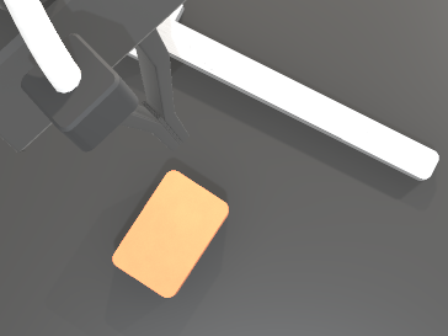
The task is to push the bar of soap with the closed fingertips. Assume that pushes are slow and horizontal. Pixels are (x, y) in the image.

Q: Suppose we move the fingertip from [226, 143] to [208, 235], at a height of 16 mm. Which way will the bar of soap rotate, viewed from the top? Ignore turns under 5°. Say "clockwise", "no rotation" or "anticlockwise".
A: clockwise

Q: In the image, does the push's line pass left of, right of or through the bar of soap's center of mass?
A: Right of it

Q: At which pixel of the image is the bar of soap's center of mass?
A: [171, 234]

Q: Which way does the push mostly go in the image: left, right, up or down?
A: down
